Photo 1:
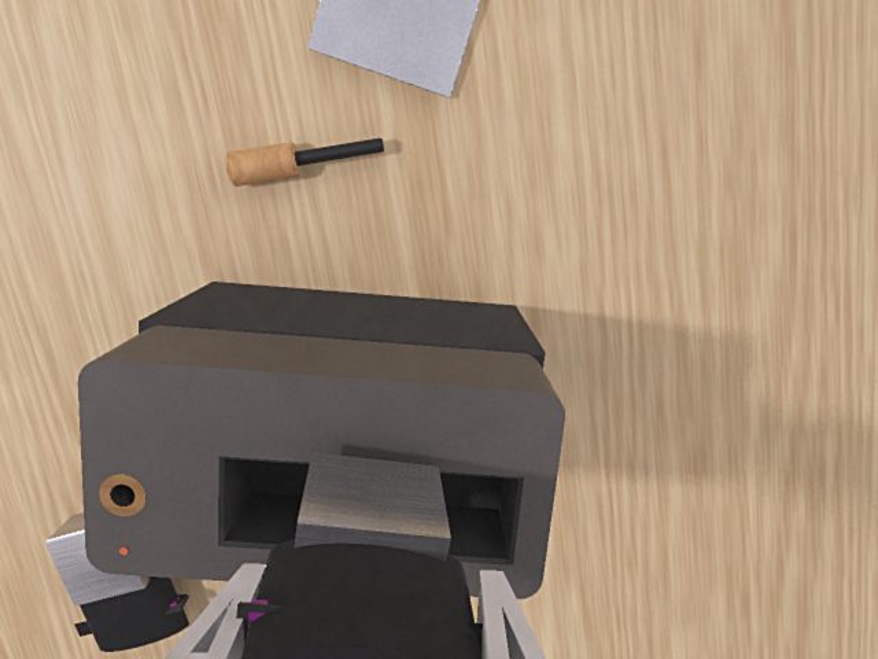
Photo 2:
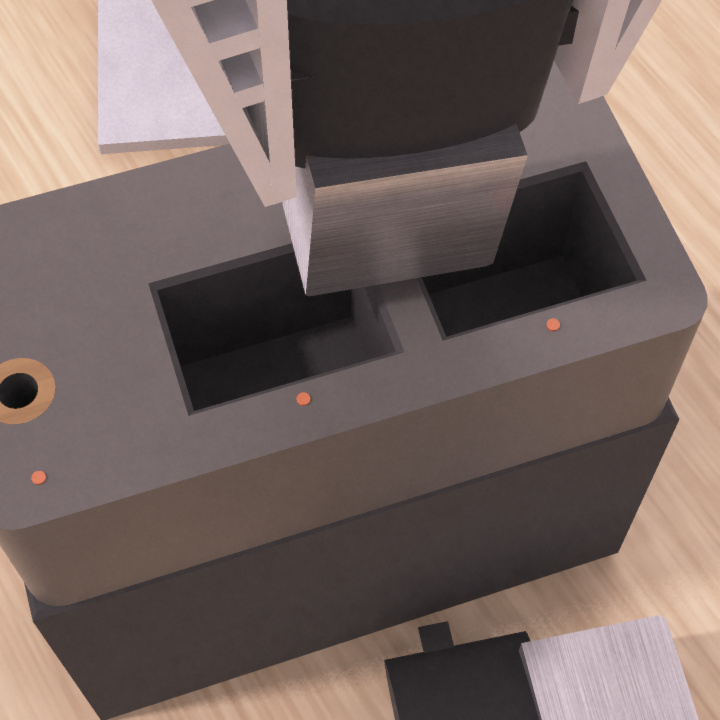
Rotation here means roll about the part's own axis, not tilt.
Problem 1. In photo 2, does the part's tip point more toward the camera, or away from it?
Away
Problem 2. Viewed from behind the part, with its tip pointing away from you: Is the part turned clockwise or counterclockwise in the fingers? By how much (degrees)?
Clockwise, 8°
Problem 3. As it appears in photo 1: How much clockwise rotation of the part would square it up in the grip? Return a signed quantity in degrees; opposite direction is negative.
-8
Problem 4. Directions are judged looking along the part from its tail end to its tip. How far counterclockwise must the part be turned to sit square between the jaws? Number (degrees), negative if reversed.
8
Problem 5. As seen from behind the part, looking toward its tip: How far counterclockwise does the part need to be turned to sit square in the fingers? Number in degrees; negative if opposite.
8
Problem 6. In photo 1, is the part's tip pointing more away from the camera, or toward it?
Away
